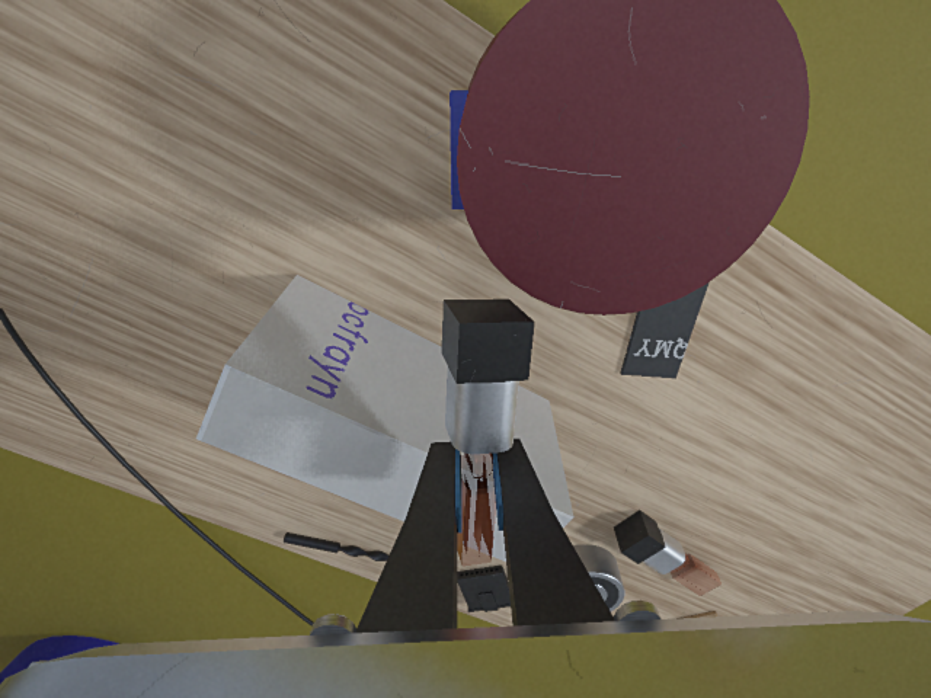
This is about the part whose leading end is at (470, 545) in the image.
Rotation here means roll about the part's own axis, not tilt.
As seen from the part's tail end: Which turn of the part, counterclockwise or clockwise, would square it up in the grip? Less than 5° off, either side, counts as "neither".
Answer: clockwise

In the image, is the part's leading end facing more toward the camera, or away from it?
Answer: away

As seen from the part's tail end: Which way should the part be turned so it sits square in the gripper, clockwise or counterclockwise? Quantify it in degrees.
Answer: 12° clockwise
